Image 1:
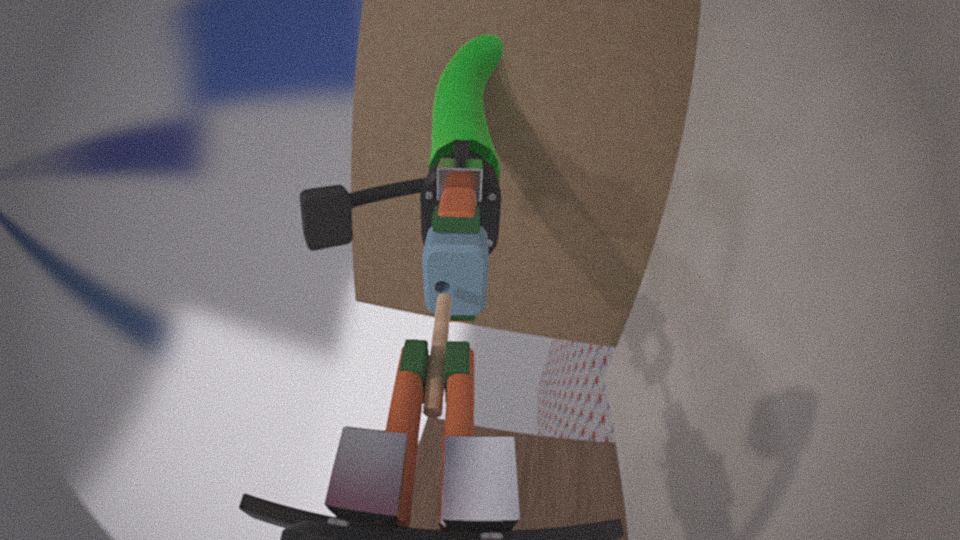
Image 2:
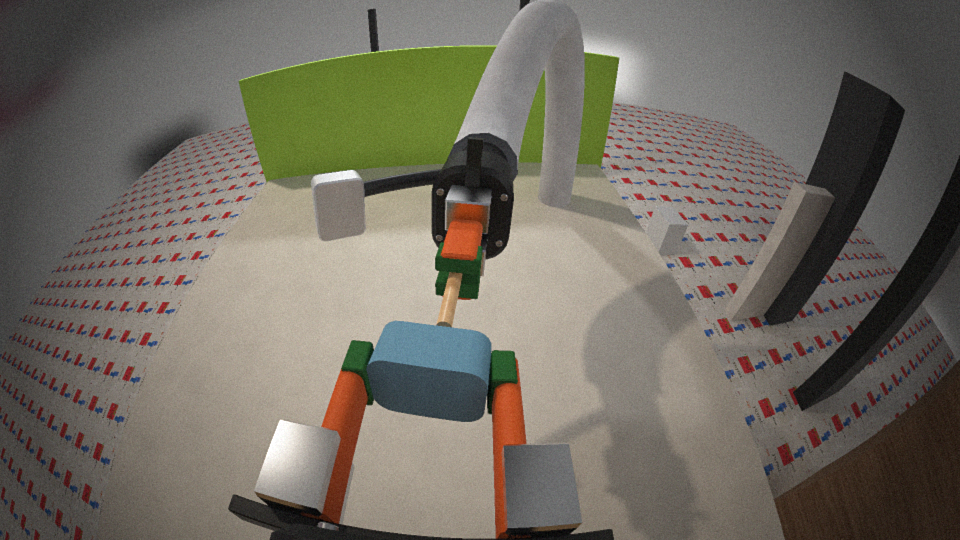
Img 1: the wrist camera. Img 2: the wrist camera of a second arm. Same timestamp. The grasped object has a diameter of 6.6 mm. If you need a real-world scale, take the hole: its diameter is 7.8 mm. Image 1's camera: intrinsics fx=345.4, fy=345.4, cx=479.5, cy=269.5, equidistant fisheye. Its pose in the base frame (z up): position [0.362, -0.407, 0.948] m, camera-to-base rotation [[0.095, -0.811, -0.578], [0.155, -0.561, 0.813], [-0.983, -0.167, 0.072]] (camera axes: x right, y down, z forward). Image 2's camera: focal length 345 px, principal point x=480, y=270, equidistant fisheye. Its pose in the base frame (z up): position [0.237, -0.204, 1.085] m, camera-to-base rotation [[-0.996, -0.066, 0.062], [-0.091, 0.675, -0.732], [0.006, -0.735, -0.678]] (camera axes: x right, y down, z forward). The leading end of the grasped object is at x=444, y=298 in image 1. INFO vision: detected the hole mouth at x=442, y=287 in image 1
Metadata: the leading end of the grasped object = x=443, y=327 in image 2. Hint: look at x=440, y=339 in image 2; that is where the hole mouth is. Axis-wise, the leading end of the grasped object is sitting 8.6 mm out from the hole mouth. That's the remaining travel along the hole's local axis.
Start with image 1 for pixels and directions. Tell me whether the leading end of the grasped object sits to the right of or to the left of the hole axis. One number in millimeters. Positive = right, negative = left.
1.6
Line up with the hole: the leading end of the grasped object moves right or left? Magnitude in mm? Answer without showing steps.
left, 1.6 mm
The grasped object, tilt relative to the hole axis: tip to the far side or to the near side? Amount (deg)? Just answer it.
far side, 1 degree
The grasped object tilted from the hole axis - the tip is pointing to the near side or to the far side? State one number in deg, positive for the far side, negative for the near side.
1
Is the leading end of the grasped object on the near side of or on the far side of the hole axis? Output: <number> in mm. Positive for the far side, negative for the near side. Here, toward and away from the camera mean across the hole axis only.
-0.3
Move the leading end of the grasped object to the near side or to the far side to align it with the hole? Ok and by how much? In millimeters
far side, 0.3 mm
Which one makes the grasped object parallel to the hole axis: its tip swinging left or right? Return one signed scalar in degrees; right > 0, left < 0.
-1
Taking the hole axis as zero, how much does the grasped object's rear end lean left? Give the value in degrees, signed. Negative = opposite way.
1
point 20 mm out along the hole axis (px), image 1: x=439, y=316
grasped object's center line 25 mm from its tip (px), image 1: x=440, y=338
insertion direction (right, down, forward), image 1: [-0.02, -0.58, 0.81]
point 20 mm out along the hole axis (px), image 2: x=448, y=307
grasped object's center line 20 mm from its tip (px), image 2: x=450, y=297
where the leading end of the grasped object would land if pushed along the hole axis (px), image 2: x=440, y=341
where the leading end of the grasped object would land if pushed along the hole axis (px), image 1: x=445, y=287
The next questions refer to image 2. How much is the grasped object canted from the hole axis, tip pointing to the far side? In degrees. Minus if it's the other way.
0
